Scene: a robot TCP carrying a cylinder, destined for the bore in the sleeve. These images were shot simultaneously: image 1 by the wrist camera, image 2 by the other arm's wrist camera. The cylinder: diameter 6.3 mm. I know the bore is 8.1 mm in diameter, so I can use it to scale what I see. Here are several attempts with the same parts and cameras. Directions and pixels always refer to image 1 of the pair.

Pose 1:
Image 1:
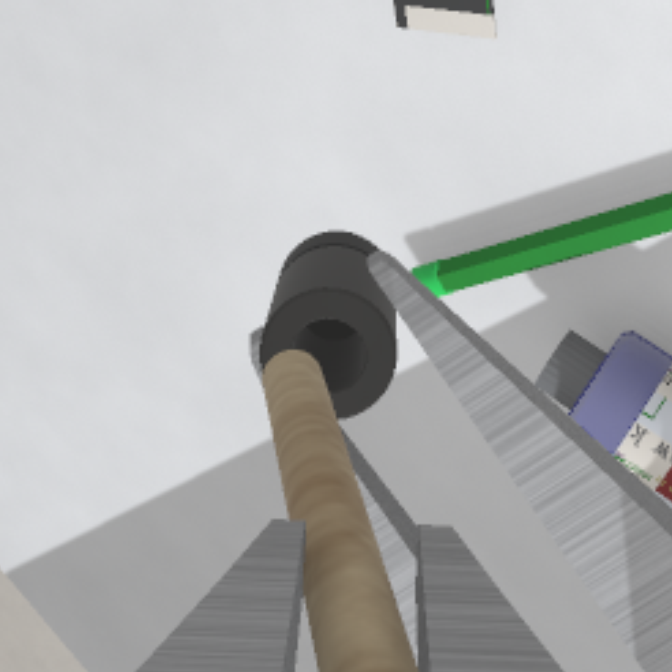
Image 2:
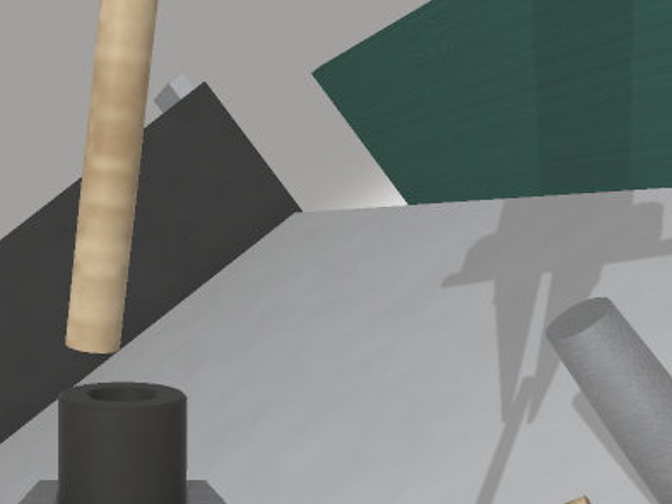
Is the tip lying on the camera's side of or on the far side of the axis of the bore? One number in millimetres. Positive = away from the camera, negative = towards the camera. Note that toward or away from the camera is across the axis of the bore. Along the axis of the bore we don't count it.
1.5
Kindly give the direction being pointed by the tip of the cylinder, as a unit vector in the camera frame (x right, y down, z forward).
[-0.13, -0.16, 0.98]

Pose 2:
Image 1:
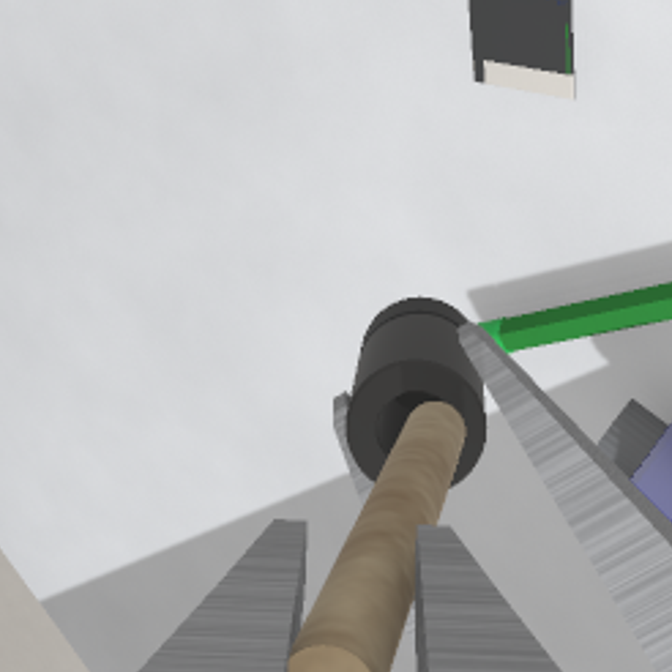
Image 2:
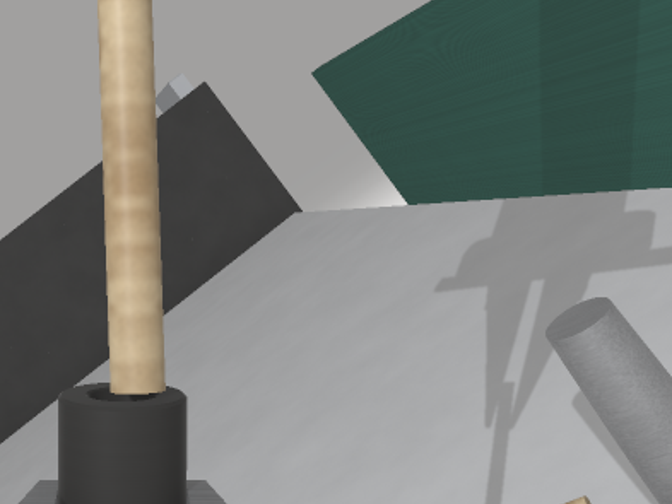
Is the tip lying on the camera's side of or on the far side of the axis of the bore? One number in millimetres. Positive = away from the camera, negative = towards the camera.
-0.1
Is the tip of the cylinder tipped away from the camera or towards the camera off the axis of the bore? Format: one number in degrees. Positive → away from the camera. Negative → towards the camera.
4.3
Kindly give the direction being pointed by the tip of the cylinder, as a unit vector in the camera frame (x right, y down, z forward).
[0.14, -0.05, 0.99]

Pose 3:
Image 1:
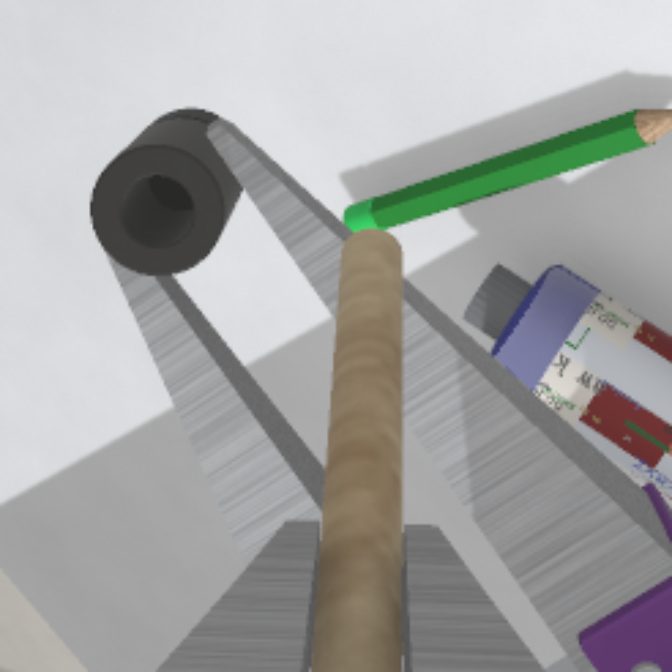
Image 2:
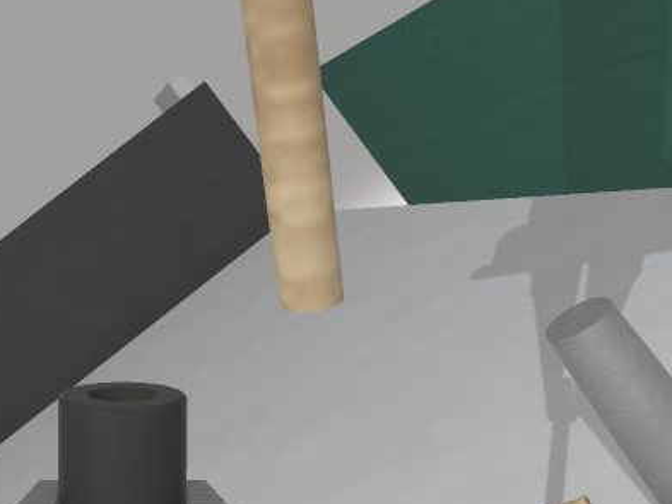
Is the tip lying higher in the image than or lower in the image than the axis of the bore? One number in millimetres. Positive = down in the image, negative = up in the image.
2.0
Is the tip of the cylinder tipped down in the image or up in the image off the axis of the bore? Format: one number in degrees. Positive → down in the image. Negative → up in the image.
-17.0
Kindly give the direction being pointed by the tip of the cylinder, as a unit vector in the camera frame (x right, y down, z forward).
[0.02, -0.44, 0.90]

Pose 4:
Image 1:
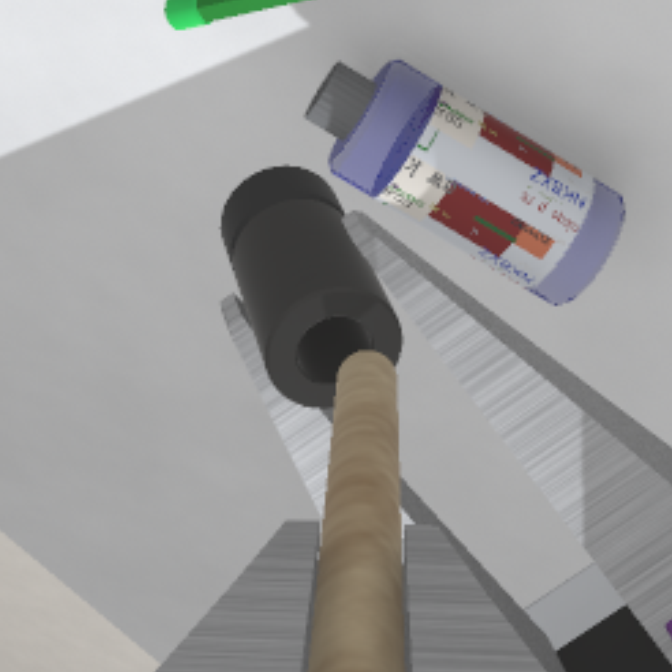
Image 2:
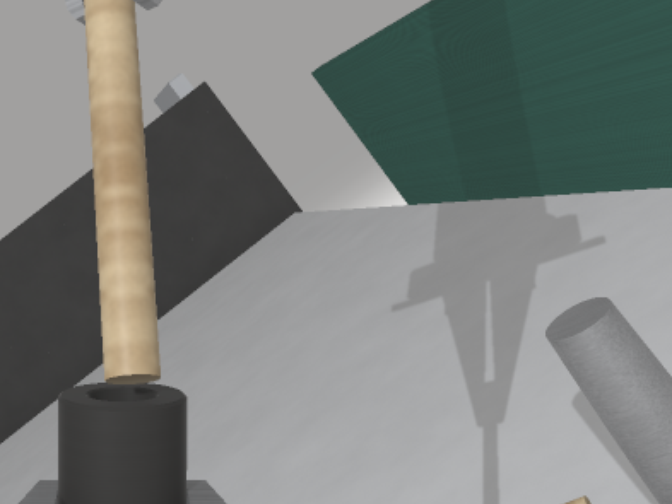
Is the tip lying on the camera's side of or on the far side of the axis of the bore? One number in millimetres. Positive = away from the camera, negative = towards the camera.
3.3
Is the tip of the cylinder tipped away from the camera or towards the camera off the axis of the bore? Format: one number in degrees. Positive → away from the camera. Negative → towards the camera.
19.6
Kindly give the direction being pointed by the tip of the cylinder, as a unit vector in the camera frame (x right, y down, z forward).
[0.01, -0.16, 0.99]
